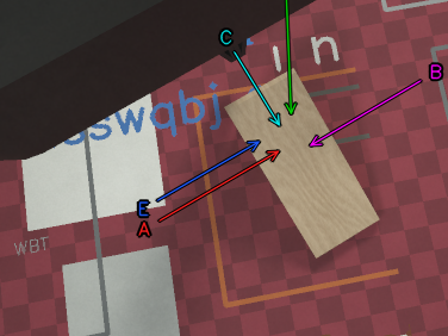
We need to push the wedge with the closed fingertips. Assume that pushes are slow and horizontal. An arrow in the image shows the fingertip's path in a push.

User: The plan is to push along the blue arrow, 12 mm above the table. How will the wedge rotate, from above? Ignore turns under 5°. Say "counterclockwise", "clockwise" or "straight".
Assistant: clockwise
